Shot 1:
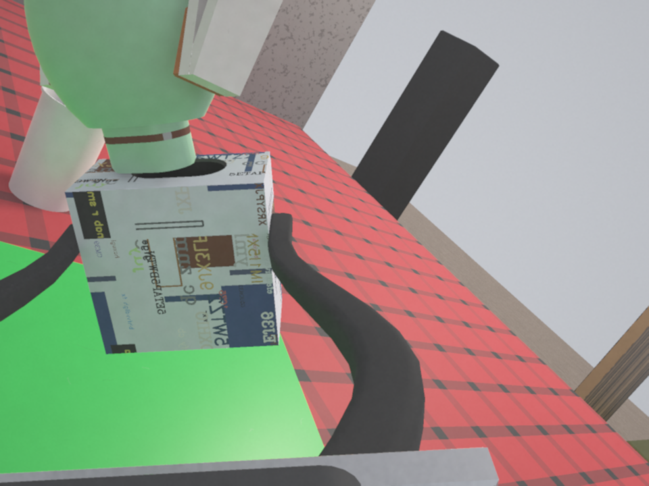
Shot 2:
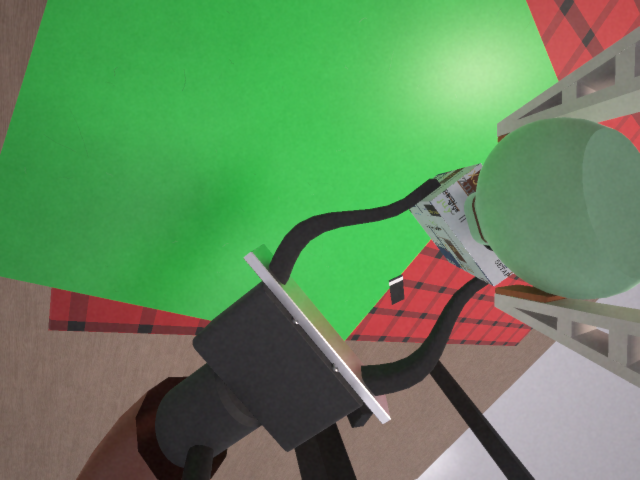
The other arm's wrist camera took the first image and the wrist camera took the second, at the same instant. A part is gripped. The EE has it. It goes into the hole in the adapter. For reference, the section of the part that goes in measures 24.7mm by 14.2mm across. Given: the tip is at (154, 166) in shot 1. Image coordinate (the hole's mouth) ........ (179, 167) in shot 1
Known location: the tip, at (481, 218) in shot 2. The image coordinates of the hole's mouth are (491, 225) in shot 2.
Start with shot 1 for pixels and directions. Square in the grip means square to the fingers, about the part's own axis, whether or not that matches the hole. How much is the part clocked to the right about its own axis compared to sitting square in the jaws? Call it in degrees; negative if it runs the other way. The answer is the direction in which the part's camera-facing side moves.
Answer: 16

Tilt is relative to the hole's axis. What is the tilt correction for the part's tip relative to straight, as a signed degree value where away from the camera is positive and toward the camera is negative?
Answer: +6°

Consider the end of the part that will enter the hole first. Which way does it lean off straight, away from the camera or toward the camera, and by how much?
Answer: Toward the camera, 6°

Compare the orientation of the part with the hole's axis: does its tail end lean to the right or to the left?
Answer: left

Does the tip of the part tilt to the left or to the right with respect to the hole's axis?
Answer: right

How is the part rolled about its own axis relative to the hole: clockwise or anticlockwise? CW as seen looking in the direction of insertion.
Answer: clockwise

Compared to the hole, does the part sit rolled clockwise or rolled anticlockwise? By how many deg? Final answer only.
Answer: clockwise, 22°

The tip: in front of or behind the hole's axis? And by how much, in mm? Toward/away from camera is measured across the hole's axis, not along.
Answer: in front, 0.5 mm
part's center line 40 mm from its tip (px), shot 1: (117, 12)
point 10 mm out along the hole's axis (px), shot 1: (173, 133)
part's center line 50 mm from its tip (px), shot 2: (584, 207)
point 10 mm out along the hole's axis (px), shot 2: (505, 227)
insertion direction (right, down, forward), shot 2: [0.05, -0.14, 0.99]
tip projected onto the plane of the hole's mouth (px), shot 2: (480, 218)
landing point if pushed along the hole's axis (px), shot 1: (155, 171)
